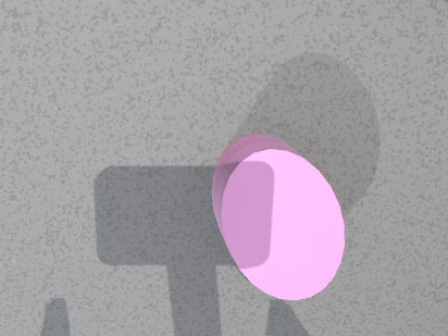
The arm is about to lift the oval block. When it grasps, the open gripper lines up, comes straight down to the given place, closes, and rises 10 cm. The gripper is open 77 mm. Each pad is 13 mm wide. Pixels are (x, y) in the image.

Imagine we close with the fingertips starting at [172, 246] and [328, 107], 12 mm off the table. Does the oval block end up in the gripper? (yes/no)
yes
